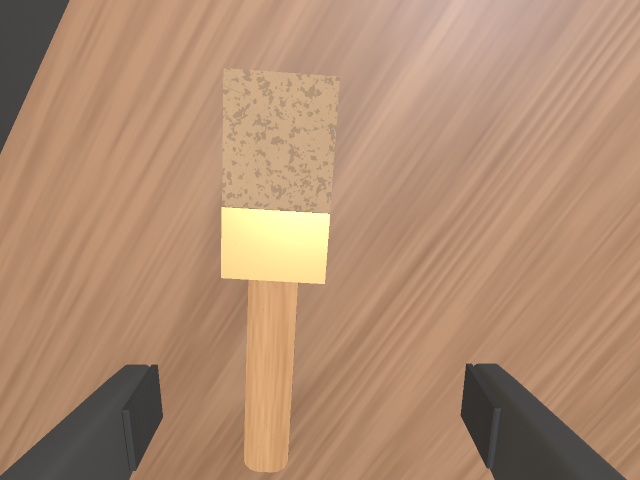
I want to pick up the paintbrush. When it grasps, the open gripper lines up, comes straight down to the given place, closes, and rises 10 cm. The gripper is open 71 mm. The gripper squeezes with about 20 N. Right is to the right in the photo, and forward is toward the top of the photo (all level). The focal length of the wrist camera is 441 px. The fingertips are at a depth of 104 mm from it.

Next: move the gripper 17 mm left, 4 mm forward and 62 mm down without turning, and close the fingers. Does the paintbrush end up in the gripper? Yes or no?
Yes

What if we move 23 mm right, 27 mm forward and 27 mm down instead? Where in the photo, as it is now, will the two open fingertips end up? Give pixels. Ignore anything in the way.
(265, 248) and (519, 248)

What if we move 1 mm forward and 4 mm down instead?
(166, 378) and (457, 377)

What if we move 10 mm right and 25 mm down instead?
(226, 338) and (470, 338)

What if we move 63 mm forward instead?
(130, 111) and (489, 113)

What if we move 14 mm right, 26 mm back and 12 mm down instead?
(234, 446) and (489, 445)

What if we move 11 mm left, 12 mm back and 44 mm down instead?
(174, 343) and (384, 342)
